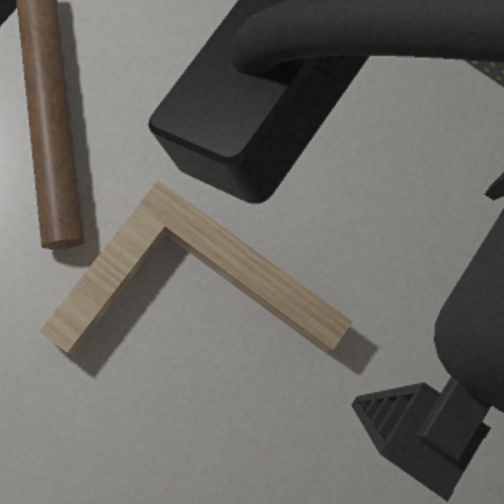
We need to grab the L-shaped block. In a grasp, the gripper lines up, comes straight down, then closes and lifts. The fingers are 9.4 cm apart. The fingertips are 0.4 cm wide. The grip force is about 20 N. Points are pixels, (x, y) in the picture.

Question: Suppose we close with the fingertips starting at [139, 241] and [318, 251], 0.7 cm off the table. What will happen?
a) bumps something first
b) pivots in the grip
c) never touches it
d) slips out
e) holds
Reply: a
